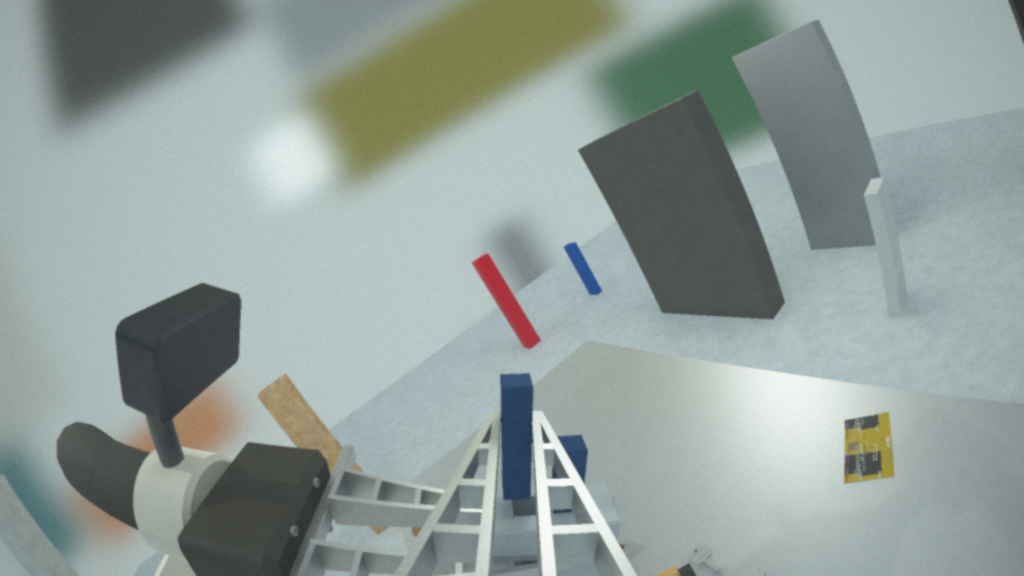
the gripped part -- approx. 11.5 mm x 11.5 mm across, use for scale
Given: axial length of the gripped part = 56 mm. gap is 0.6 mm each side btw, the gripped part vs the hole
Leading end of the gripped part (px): (515, 491)
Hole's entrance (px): (526, 506)
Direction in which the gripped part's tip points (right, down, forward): [0.00, 0.97, 0.24]
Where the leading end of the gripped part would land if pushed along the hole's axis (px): (515, 499)
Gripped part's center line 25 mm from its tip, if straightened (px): (516, 446)
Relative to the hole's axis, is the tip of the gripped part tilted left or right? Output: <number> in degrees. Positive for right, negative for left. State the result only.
0
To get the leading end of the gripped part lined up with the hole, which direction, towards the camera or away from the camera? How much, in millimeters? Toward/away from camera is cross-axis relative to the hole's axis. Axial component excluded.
4.1 mm towards
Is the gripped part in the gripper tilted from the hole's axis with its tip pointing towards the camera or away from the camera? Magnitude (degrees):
0 deg
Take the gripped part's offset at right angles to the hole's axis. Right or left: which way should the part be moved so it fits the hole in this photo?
right
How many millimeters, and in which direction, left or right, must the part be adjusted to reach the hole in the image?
4.8 mm, right
